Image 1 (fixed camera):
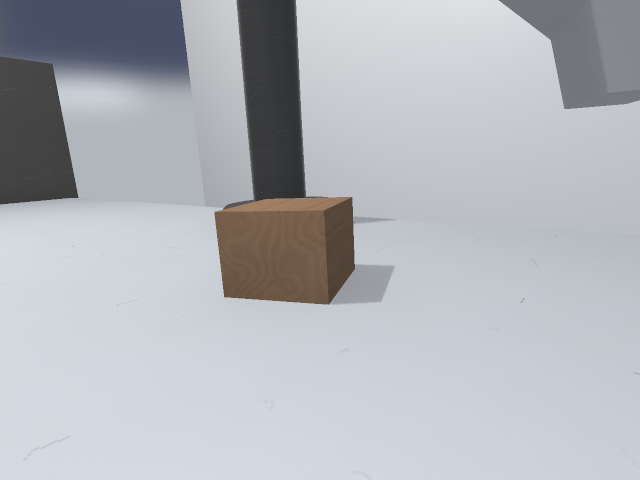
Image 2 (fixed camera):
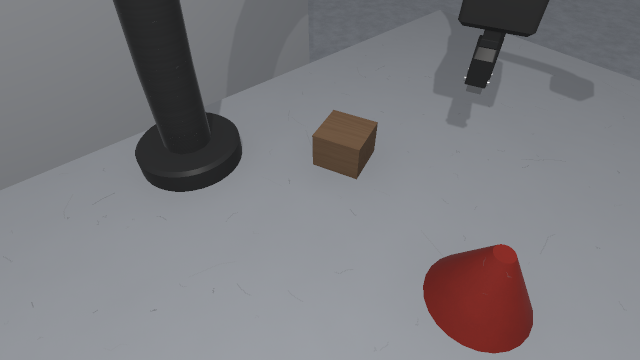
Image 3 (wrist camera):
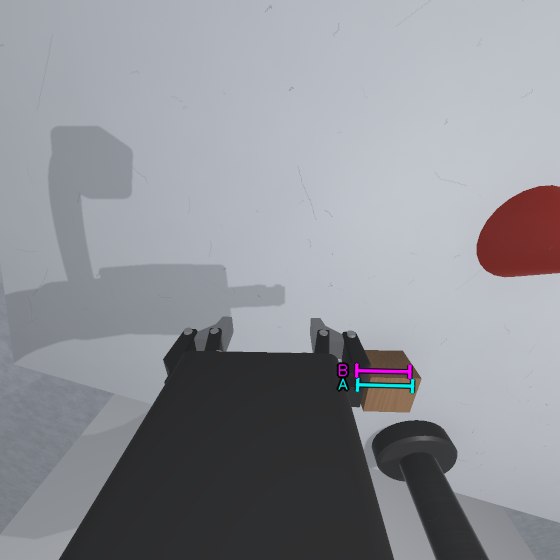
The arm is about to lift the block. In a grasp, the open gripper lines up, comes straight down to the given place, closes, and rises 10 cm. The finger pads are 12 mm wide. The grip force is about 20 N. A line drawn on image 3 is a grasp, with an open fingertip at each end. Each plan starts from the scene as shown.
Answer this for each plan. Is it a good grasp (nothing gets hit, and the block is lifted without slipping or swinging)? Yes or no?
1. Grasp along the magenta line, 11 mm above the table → Yes
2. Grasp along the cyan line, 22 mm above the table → Yes
